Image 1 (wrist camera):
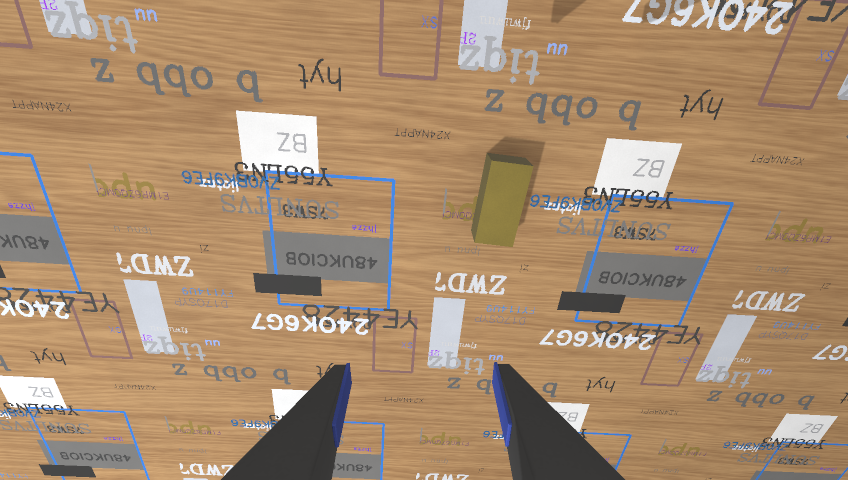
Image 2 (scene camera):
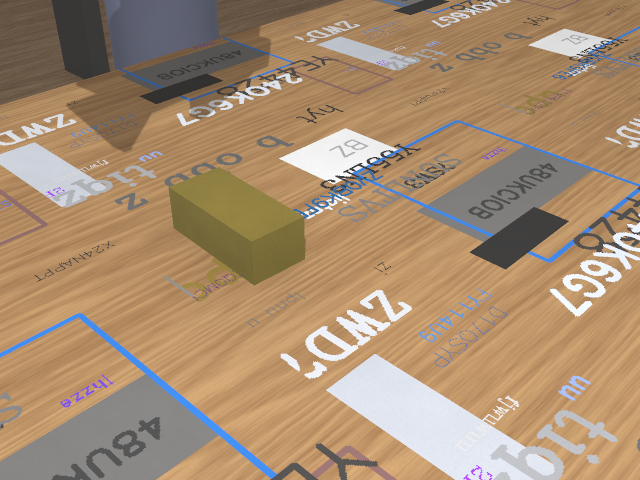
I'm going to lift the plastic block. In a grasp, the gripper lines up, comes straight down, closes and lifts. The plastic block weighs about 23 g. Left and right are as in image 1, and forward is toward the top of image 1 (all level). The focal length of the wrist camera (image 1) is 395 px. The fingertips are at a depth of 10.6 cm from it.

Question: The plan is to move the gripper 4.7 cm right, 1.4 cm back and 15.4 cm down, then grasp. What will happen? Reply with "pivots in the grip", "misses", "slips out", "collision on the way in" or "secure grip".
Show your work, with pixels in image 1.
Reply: Open fingertips: (465, 210) and (525, 209)
Their height above the table: 1.0 cm
Way in: clear.
The fingers overlap it by 1.0 cm from their tips.
Width at the pads: 2.5 cm
Once gripped, the pads press on it about 5° from head-on.
Weight: about 23 g
Center of mass: (499, 200), 0.6 cm horizontally from the middle of where it's gripped
The pads can hold that.
Answer: secure grip

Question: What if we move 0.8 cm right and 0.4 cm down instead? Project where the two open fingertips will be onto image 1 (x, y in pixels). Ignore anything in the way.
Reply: (380, 362) and (517, 362)

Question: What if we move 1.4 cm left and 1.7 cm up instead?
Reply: (279, 427) and (445, 426)
